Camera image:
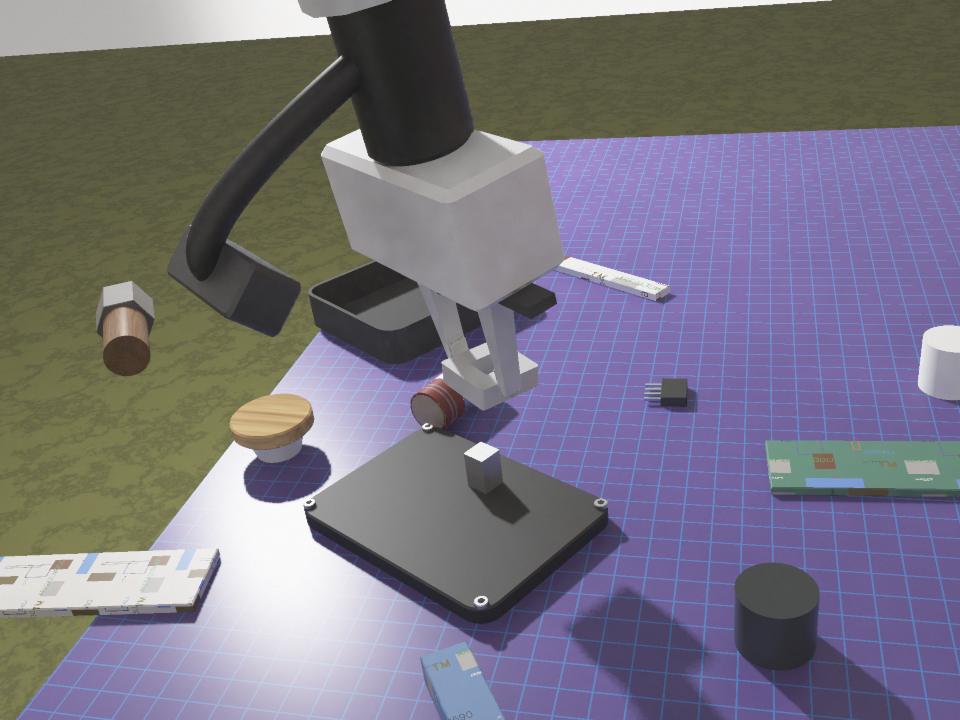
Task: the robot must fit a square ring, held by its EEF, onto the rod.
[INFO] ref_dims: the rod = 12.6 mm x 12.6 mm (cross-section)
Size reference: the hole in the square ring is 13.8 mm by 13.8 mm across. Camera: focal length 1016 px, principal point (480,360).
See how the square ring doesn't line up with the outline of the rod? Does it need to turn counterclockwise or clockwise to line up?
counterclockwise
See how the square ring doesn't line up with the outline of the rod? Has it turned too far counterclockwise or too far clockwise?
clockwise
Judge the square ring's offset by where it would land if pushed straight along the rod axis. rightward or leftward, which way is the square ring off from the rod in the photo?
rightward
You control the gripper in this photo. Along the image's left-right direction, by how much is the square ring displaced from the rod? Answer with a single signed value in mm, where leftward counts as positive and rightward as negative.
-9 mm
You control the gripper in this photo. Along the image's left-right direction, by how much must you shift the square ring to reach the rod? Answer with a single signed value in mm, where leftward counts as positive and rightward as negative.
+9 mm
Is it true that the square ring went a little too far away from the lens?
No
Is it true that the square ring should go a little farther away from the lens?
Yes
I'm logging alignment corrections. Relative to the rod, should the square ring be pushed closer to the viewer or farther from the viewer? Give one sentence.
It should be pushed farther from the viewer.
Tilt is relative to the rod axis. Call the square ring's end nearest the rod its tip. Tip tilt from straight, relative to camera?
3° away from the camera.
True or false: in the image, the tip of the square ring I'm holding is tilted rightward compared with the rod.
False
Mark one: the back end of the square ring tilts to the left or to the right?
right
